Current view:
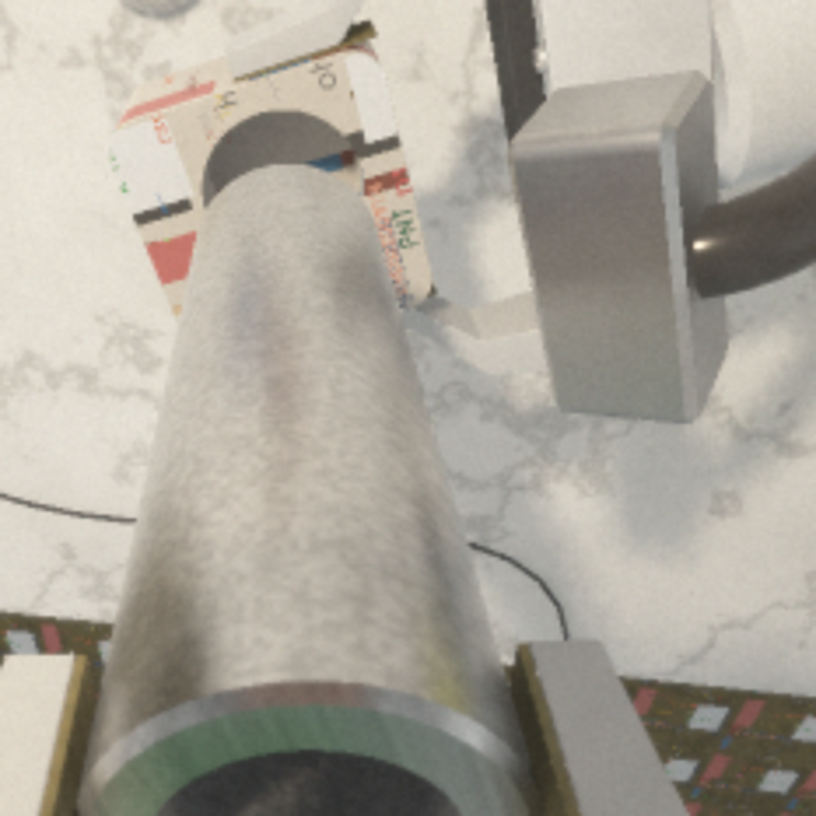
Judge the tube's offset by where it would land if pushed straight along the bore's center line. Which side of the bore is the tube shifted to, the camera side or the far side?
The camera side, 4.5 mm.
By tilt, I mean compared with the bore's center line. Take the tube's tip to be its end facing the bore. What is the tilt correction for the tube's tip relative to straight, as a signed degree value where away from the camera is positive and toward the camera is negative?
-3°
